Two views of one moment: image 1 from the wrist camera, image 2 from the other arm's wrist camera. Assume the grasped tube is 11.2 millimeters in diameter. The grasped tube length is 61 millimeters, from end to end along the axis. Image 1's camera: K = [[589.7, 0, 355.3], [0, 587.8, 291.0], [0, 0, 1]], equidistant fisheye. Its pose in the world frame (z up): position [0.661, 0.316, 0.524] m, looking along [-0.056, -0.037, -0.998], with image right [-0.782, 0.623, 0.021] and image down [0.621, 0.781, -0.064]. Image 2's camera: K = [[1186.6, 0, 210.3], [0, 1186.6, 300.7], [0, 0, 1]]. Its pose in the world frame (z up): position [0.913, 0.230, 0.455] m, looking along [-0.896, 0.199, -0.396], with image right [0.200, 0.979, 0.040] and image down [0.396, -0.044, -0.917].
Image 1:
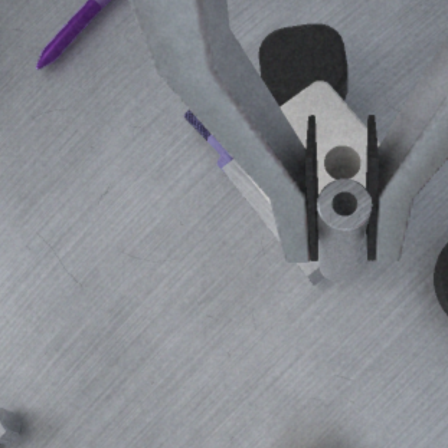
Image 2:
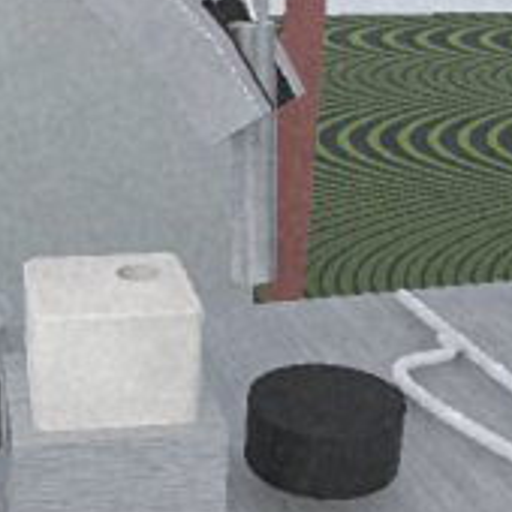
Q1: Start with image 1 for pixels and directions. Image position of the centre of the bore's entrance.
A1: (342, 162)

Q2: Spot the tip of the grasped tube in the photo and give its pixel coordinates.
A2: (337, 263)

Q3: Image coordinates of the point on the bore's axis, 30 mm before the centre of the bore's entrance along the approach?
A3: (342, 132)

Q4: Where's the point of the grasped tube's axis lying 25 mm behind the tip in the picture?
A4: (339, 245)

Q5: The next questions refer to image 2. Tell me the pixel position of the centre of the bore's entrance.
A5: (138, 272)

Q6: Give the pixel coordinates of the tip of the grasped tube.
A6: (254, 276)

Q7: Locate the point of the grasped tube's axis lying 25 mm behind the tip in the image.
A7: (253, 177)

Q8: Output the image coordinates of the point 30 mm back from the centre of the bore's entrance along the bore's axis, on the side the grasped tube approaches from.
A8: (140, 162)

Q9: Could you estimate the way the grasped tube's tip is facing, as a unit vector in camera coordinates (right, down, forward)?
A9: [0.02, 0.94, 0.33]

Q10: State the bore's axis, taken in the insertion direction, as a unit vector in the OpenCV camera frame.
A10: [-0.04, 0.92, 0.40]

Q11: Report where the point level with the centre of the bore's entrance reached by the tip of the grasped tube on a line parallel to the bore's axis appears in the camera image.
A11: (253, 302)

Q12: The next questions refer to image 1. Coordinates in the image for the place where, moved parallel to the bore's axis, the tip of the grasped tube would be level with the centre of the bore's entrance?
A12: (337, 266)

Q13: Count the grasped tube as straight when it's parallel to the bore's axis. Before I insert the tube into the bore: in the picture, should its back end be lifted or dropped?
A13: Dropped

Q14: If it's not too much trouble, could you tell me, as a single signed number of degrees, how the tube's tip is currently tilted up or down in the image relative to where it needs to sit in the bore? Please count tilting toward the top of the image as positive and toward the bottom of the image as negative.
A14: -5°

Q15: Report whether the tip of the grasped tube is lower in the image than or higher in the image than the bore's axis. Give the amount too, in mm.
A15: 34.0 mm lower

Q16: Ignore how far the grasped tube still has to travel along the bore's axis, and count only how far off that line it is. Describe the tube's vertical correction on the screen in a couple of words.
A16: Move it up
